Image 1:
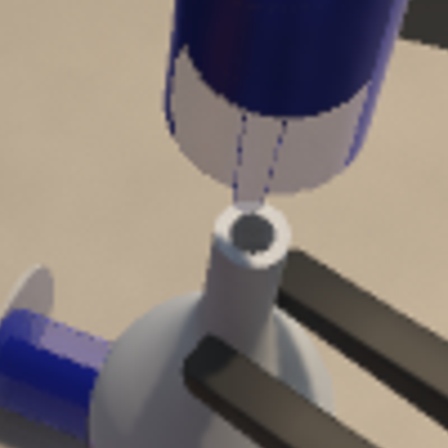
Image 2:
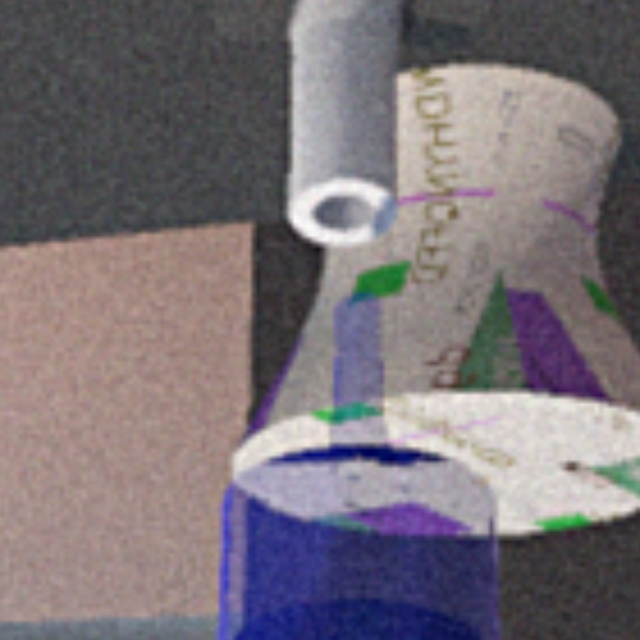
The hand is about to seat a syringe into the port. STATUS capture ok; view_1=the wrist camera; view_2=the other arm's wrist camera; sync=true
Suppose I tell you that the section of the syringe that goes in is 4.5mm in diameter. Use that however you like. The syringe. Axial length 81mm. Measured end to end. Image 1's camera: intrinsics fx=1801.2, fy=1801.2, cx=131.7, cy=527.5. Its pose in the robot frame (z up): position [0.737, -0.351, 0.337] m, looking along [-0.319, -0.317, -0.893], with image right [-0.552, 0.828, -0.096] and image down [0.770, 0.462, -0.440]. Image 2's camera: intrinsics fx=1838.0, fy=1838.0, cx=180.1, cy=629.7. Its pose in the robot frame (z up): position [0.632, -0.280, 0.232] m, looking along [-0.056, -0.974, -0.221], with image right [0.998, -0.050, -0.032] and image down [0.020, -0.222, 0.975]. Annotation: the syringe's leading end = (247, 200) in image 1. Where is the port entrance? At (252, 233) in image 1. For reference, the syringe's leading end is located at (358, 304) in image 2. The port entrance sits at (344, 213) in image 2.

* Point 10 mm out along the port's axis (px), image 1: (262, 188)
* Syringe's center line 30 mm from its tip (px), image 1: (281, 37)
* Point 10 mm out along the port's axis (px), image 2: (343, 315)
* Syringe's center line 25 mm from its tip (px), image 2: (358, 582)
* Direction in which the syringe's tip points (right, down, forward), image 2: [0.04, -0.92, 0.39]
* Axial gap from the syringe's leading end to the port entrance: 8 mm
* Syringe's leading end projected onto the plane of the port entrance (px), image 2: (359, 219)
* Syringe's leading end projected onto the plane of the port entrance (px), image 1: (240, 238)
